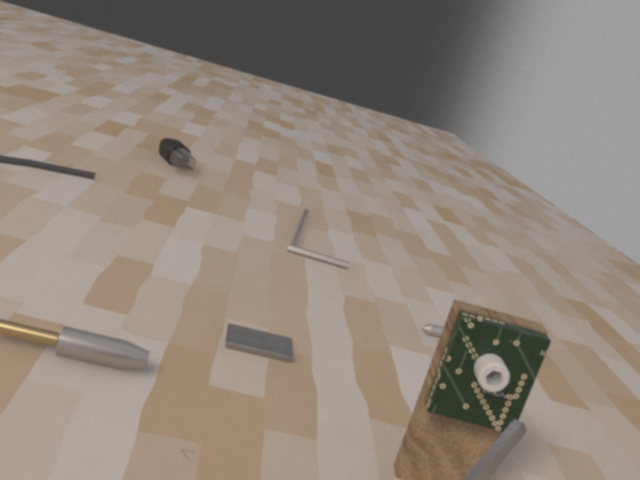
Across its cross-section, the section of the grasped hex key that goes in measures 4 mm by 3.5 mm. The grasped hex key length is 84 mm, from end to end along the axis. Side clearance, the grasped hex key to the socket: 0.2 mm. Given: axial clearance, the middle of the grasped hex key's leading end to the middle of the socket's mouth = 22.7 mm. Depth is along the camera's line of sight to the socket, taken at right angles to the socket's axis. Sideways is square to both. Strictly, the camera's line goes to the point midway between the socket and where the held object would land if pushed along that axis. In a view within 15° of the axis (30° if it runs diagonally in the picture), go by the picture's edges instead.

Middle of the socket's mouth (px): [494, 378]
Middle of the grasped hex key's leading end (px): [518, 427]
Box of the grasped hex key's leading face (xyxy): [509, 419, 527, 435]
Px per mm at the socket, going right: 4.2
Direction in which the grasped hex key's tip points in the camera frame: [0.55, -0.19, 0.81]
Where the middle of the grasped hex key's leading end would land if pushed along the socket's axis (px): [494, 378]
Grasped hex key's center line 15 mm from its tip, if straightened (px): [538, 467]
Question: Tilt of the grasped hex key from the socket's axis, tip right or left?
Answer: Right
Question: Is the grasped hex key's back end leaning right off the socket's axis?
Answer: No
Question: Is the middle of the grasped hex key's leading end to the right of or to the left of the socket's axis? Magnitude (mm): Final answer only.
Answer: Left, 0.1 mm
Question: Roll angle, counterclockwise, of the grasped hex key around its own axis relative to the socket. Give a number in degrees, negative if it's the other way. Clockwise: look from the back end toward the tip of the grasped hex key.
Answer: 16
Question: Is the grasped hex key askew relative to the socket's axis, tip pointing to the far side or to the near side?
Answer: Far side
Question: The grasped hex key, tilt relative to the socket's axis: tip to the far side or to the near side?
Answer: Far side
